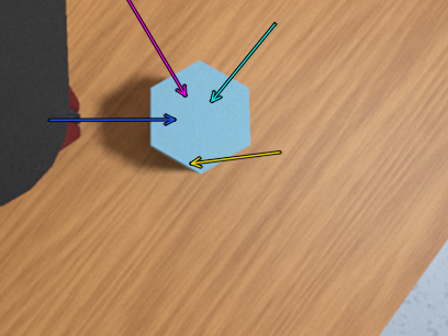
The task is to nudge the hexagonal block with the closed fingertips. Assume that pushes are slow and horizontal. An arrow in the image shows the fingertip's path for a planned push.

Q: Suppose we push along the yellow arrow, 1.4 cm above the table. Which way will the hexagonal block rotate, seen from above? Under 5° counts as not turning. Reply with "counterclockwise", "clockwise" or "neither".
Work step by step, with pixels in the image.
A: The push goes from (279, 152) to (191, 163).
In the image, it goes mostly left.
The center of mass is at (195, 121).
The push's line passes below the center of mass.
Pushing left, below the center of mass, turns it clockwise.
Answer: clockwise
